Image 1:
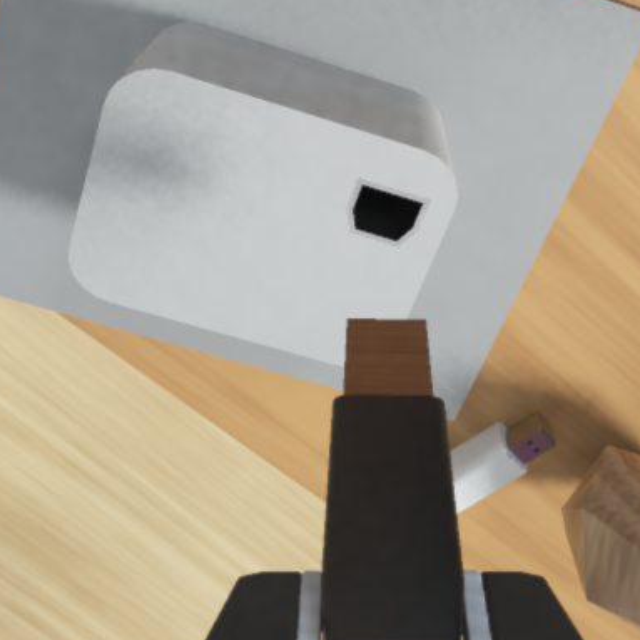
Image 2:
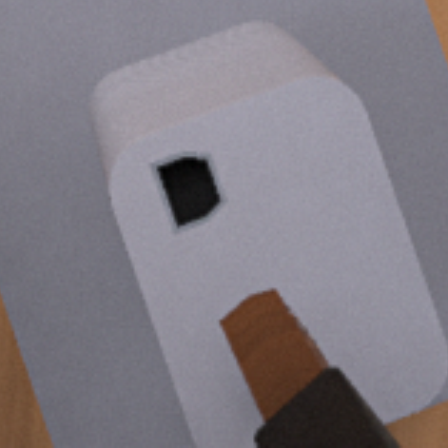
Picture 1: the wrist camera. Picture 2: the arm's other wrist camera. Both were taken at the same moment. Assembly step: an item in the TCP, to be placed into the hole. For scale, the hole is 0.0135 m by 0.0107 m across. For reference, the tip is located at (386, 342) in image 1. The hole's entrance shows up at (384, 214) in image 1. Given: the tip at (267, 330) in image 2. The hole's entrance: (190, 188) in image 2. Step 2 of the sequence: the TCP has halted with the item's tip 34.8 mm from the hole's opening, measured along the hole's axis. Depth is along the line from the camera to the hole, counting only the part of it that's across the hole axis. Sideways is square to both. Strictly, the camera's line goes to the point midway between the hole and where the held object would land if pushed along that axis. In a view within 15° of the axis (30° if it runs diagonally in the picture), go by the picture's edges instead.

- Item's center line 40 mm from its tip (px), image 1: (391, 613)
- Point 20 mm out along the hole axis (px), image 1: (387, 275)
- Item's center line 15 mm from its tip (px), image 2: (319, 427)
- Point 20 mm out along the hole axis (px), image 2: (224, 261)
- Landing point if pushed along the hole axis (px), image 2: (197, 185)
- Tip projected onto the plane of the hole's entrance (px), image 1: (381, 221)
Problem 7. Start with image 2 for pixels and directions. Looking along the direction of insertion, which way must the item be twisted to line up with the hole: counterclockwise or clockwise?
clockwise
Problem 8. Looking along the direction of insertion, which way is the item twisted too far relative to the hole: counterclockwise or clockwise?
counterclockwise
